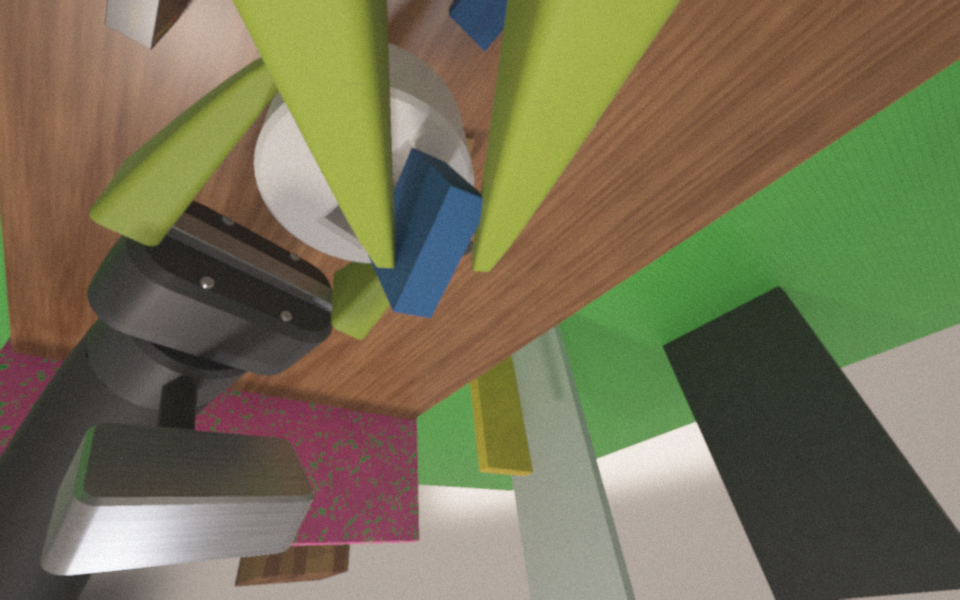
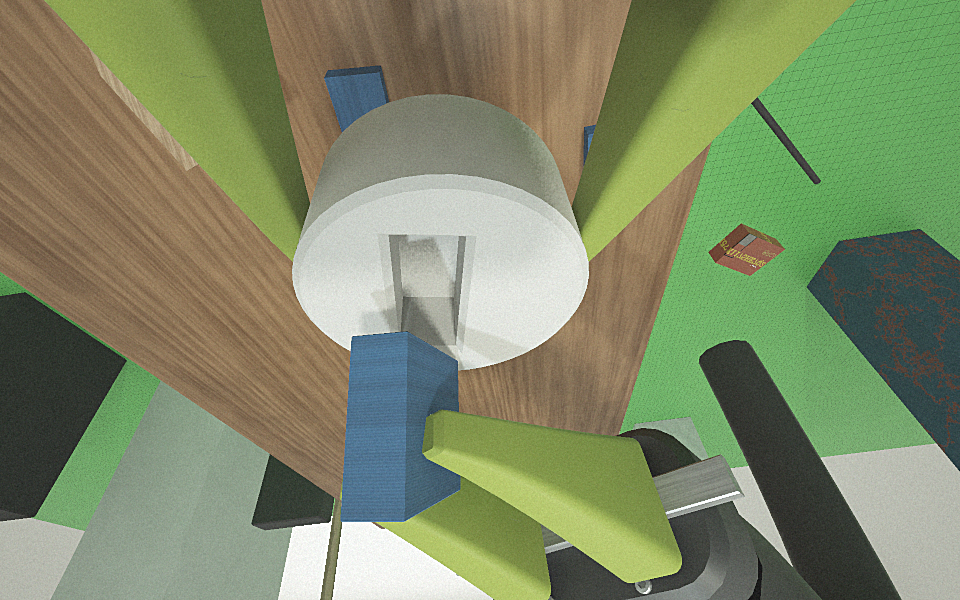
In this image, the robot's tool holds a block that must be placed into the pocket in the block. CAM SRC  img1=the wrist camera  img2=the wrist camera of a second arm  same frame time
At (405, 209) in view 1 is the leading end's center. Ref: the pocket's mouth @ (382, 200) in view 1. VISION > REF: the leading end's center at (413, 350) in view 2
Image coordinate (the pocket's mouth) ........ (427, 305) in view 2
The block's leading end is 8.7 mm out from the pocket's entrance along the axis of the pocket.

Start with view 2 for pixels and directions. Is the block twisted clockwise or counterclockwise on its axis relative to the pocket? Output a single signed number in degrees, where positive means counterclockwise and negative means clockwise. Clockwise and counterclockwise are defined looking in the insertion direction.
19
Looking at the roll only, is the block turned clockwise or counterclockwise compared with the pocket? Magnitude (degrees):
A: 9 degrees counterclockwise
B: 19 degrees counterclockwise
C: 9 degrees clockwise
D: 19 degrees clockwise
B
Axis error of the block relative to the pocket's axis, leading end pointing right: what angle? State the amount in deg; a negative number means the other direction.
-1
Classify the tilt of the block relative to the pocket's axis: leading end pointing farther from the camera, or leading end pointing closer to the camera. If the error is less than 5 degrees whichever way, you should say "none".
Closer
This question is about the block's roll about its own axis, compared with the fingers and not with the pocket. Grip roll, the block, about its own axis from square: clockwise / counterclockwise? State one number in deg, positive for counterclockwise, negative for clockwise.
-23
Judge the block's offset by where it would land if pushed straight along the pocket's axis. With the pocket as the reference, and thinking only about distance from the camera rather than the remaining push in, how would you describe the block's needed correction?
Closer to the camera
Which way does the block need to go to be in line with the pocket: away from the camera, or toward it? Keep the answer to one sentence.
It needs to go toward the camera.
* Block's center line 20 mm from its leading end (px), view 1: (423, 234)
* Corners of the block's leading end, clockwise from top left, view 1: (411, 146), (445, 161), (400, 262), (367, 254)
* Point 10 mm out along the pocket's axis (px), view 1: (382, 218)
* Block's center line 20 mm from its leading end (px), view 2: (412, 431)
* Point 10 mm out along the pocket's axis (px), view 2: (427, 337)
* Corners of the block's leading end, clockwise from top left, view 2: (351, 335), (407, 330), (457, 360), (417, 363)
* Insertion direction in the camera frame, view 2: [-0.07, -0.78, 0.63]
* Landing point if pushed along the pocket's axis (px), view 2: (414, 323)
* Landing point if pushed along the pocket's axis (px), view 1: (404, 194)
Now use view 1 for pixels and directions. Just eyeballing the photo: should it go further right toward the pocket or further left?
It should go further left.
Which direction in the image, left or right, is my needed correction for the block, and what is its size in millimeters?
Left, 8 mm
